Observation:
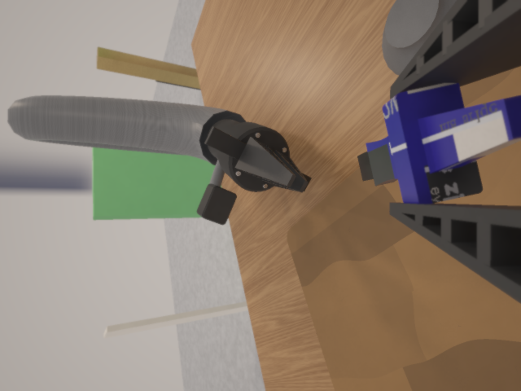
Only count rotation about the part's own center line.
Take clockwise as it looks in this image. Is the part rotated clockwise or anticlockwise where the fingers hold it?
Anticlockwise
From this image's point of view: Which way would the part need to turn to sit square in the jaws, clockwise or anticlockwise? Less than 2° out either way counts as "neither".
Clockwise
